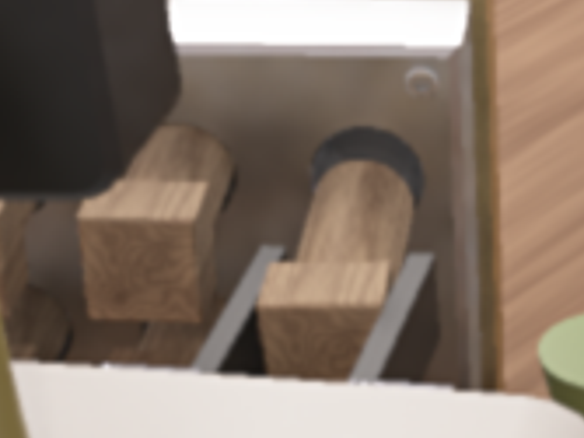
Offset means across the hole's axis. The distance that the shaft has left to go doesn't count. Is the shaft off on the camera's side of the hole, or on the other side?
the other side
